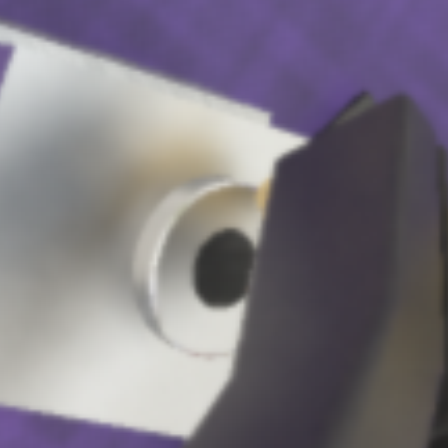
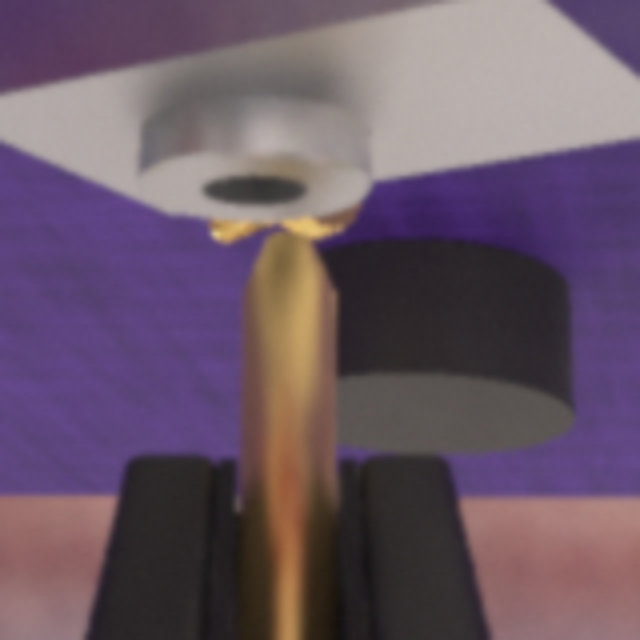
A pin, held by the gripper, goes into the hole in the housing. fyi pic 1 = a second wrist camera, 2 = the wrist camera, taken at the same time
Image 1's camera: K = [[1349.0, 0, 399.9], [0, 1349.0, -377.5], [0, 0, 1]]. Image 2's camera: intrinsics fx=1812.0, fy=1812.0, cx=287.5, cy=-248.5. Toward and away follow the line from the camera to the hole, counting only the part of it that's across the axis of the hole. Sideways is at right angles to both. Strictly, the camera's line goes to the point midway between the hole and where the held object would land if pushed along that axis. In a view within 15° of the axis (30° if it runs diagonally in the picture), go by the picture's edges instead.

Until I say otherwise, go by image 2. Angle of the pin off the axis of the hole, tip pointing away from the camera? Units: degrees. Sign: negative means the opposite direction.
0
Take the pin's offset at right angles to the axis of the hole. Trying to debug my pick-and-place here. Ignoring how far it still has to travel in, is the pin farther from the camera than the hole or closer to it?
Farther
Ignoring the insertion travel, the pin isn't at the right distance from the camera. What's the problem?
It's too far from the camera.
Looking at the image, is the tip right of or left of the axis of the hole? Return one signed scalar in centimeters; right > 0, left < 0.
0.27
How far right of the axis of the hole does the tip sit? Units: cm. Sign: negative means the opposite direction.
0.27
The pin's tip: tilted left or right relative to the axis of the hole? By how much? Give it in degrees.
0 deg
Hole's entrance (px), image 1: [225, 268]
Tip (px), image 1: [268, 194]
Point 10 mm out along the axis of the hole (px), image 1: [273, 287]
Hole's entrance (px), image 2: [254, 190]
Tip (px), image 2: [288, 237]
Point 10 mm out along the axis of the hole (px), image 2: [253, 324]
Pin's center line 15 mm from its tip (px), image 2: [288, 434]
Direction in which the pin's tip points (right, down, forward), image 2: [0.00, -0.87, 0.50]
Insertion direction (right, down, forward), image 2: [0.00, -0.87, 0.50]
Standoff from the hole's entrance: 0.14 cm
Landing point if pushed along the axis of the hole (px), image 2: [288, 220]
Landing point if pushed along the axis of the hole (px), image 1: [261, 192]
